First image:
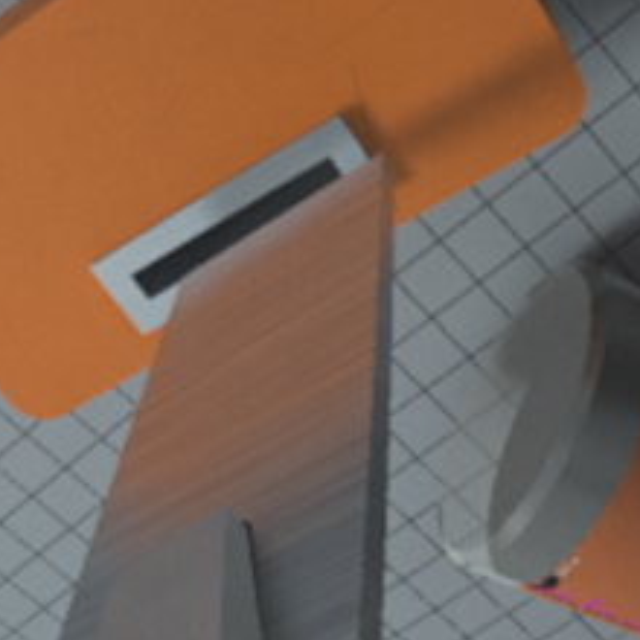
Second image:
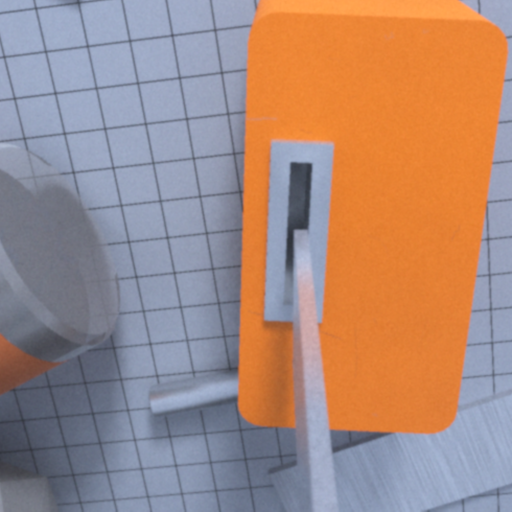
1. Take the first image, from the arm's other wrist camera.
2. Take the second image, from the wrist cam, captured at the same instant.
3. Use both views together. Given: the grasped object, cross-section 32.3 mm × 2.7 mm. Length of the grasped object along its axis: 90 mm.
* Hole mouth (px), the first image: (236, 230)
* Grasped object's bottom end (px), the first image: (285, 223)
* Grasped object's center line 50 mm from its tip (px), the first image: (242, 432)
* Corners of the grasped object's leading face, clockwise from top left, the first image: (182, 277), (382, 150), (395, 167), (194, 292)
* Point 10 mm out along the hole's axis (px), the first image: (229, 261)
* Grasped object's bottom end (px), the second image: (299, 300)
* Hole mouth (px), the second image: (297, 236)
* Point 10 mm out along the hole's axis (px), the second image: (297, 255)
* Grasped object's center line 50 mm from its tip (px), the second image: (310, 451)
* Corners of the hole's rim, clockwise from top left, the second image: (290, 161), (312, 162), (304, 305), (283, 304)
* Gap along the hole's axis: 11 mm
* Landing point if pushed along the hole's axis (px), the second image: (299, 276)
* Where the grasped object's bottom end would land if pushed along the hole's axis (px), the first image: (290, 190)
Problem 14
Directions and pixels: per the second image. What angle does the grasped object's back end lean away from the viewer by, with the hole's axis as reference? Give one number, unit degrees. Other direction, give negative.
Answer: -1
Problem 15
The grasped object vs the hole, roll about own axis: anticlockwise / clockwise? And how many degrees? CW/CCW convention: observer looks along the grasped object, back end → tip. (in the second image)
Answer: Anticlockwise, 2°
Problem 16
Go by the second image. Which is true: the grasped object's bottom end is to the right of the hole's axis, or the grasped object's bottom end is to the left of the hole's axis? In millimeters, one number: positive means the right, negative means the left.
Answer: 0
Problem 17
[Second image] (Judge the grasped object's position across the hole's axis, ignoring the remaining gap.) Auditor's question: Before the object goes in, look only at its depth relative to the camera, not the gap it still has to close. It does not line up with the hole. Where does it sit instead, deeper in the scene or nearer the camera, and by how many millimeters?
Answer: Deeper in the scene, 10 mm
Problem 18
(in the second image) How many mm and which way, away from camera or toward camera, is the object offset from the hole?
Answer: 10 mm away from the camera.
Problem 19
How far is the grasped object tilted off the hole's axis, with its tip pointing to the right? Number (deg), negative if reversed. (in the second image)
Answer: -1
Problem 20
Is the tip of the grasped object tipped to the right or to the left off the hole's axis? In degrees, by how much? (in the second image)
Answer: Left, 1°
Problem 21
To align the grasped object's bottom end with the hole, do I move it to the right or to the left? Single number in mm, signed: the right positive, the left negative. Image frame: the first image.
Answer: -6
